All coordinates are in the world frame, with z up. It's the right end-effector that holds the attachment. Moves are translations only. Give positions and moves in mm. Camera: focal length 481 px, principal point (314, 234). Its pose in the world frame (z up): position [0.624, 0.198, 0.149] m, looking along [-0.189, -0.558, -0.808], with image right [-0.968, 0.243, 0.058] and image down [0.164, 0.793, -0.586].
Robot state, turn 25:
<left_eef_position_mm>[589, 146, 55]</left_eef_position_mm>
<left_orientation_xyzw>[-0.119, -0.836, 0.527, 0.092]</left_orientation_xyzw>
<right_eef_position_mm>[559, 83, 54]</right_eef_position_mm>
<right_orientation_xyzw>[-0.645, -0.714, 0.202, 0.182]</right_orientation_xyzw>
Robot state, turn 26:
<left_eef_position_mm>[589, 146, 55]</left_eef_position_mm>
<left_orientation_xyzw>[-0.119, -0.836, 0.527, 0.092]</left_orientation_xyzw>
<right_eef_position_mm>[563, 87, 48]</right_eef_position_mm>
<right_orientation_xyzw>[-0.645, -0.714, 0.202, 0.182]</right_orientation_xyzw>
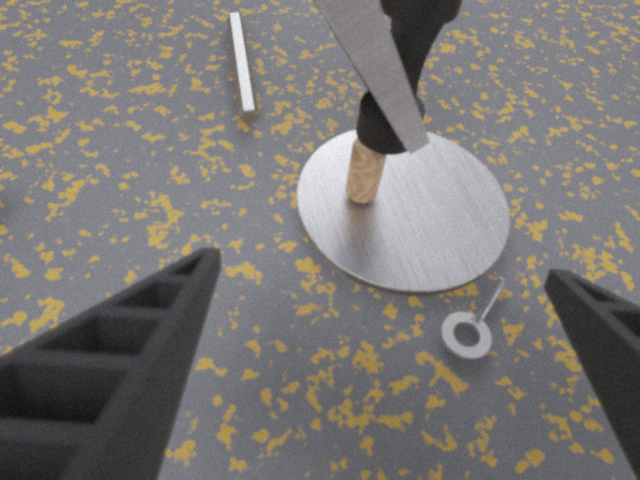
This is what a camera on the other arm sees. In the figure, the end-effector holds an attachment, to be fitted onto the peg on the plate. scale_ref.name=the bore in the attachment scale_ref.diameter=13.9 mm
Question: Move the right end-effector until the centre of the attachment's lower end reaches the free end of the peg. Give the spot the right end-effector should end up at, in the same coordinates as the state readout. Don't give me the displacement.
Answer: [565, 82, 39]
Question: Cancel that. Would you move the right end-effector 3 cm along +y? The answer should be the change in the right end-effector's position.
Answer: [0, 30, 0]
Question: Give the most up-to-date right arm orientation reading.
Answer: [-0.645, -0.714, 0.202, 0.182]
